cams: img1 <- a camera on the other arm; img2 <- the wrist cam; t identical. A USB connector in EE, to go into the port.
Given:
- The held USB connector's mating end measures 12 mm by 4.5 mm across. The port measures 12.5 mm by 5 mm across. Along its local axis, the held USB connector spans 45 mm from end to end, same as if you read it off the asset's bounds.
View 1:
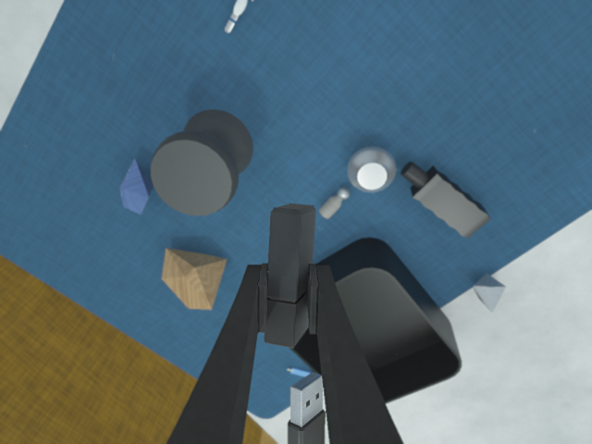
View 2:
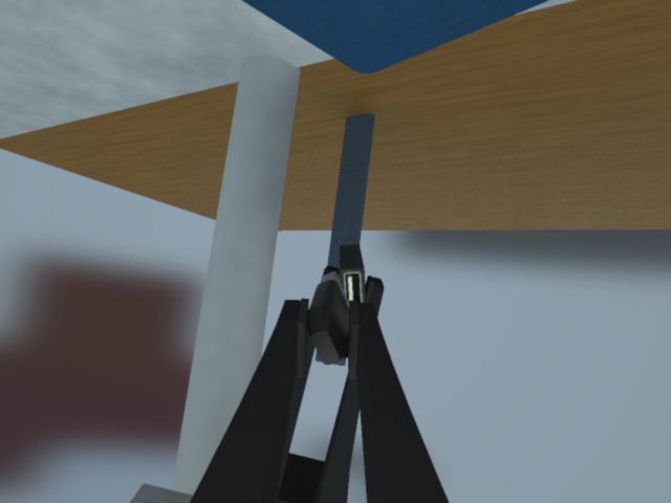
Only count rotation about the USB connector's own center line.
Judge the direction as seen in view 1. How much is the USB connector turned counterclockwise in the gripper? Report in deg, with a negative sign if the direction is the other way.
-26

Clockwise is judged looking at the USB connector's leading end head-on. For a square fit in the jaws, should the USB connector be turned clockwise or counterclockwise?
Counterclockwise

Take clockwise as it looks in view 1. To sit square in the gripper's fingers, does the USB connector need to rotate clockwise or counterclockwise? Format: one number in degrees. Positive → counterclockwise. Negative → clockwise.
26
